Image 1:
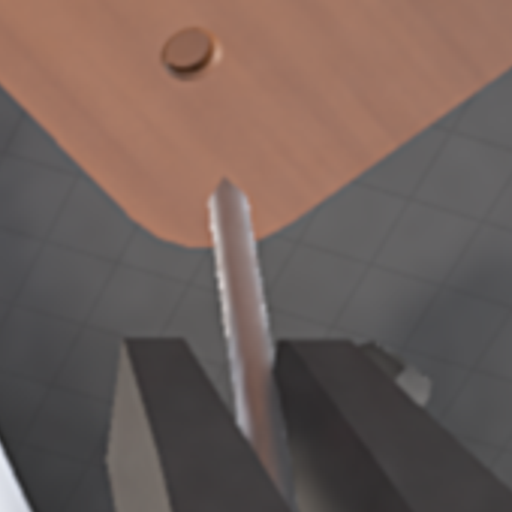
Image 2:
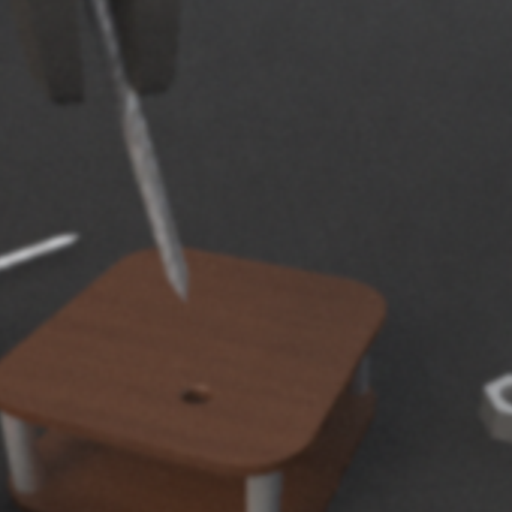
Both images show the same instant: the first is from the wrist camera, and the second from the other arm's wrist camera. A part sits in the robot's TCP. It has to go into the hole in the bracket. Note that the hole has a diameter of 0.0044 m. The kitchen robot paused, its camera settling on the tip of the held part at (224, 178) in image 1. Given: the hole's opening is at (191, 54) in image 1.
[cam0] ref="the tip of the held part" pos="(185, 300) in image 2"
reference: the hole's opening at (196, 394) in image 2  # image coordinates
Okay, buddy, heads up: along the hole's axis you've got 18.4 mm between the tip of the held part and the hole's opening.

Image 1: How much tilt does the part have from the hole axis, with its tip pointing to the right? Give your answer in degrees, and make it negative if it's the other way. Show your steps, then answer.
Tip at (224, 178)
30 mm back along its center line: (255, 382)
If it were straight, that would be at (359, 389)
The difference has a component of 100.1 px to the left
At about 15.15 px/mm, that's 100.1 / 15.15 = 6.6 mm
Its tail end leans asin(6.6 / 30) = 13° that way, so its tip points to the right
Final answer: 13

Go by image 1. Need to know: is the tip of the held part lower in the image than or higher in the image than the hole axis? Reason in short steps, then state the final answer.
Tip at (224, 178), hole at (191, 54)
Gap along the axis ≈ 18.4 mm
Pushed straight in, it lands at (163, 82)
Its miss has a component of 29.3 px toward the bottom of the picture
Scale that way ≈ 10.22 px/mm
Offset = 29.3 / 10.22 = 2.9 mm
Final answer: Lower

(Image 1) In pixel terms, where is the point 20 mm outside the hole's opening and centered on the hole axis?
(262, 157)

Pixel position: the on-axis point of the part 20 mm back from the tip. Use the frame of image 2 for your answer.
(146, 170)

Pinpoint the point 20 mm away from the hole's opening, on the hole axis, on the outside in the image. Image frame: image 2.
(191, 279)

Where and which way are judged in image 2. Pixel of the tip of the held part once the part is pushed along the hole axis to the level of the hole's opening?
(190, 407)
